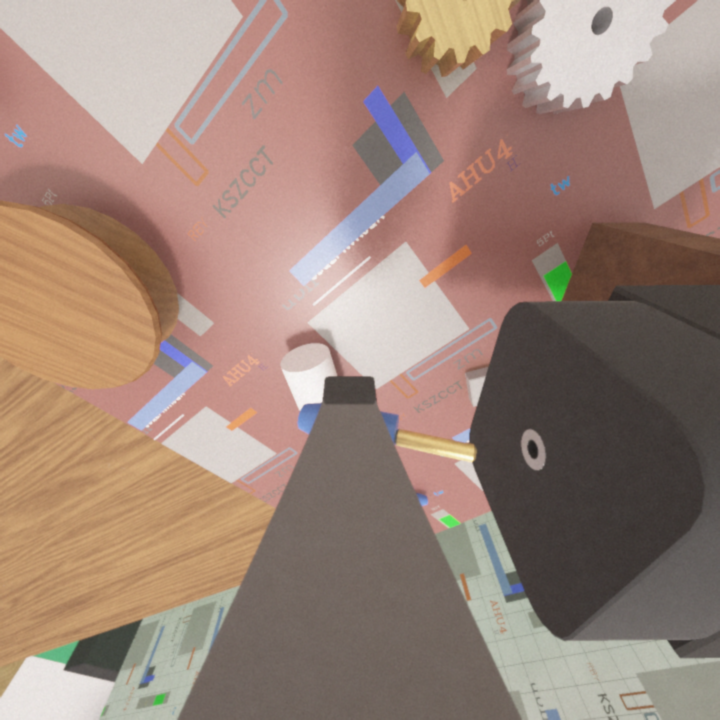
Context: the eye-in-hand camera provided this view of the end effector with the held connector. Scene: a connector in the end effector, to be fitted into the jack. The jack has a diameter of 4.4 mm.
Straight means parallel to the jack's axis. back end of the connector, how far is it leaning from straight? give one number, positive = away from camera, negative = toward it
+12°
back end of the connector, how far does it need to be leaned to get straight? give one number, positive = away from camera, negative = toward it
-12°
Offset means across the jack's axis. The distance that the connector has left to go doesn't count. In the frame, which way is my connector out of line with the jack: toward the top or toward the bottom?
bottom
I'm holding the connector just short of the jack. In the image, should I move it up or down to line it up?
up
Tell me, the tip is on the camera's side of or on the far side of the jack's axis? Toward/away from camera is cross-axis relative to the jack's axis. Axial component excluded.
Camera's side
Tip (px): x=475, y=453
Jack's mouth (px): x=532, y=449
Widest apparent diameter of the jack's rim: 20 px
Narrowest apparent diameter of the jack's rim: 11 px
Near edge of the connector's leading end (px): x=476, y=453
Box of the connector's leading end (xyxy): [473, 447, 476, 460]
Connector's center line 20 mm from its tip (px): x=387, y=434
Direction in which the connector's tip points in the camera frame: [0.96, 0.15, -0.26]
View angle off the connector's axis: 80°
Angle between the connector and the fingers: 107°
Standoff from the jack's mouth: 13.6 mm
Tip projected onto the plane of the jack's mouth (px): x=535, y=453
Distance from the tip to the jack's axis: 1.1 mm
